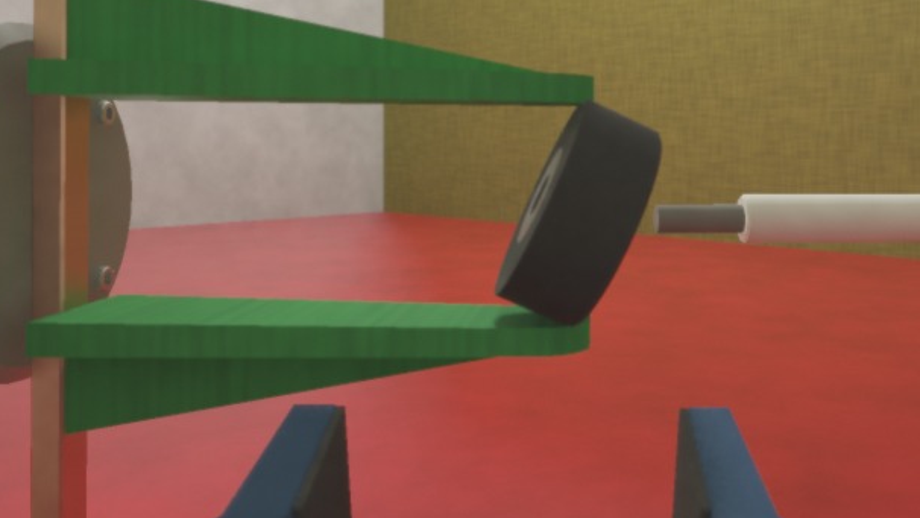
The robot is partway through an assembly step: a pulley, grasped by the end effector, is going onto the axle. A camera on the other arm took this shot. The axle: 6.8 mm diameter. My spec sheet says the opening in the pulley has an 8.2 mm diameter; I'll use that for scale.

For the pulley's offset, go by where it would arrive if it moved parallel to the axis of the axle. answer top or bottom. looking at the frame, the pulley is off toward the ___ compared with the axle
bottom
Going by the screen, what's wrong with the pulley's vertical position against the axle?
It's low
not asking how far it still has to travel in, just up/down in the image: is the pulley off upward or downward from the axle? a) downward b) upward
a
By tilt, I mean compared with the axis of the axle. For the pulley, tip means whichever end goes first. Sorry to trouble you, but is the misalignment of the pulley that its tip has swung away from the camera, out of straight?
Yes
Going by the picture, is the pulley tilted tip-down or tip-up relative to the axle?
tip-down
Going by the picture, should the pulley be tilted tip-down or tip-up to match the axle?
tip-up
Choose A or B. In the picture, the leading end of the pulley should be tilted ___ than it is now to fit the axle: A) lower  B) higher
B
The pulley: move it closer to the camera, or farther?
Farther
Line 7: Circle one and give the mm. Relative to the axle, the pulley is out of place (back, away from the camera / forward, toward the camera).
Forward, toward the camera, 49.1 mm
